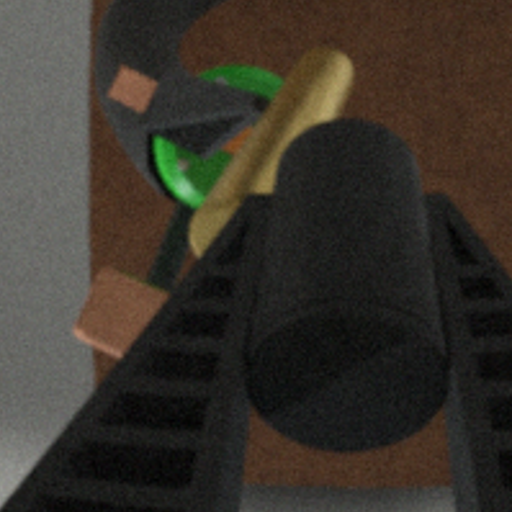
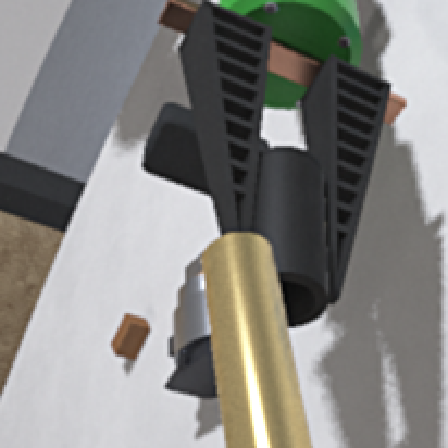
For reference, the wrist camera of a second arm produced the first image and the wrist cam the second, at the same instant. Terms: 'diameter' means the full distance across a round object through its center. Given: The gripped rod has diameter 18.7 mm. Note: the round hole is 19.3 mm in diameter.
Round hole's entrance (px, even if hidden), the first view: (347, 182)
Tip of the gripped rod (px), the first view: (231, 243)
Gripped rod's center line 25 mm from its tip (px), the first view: (261, 189)
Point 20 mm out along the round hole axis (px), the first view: (347, 133)
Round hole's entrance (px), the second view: (283, 301)
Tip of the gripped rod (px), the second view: (236, 252)
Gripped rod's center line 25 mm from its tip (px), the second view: (248, 329)
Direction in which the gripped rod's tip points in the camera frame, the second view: [-0.16, -0.74, 0.65]
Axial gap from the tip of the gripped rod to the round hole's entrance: 5.2 mm
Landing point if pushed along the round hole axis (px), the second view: (237, 238)
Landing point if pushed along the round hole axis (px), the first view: (228, 258)

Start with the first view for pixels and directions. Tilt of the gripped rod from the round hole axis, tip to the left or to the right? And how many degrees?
9° left

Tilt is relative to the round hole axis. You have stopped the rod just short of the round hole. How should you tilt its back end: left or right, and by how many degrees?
Left, 9°

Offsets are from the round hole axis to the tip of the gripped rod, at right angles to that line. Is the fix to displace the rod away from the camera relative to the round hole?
No

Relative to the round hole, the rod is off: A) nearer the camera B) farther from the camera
B

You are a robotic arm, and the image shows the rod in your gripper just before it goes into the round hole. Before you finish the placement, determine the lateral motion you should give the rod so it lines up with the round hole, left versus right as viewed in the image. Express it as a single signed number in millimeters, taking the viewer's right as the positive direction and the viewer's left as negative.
+20.9 mm

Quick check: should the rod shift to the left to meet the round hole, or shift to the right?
It should shift to the right.

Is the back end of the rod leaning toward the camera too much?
No

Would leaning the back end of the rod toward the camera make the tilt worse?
No
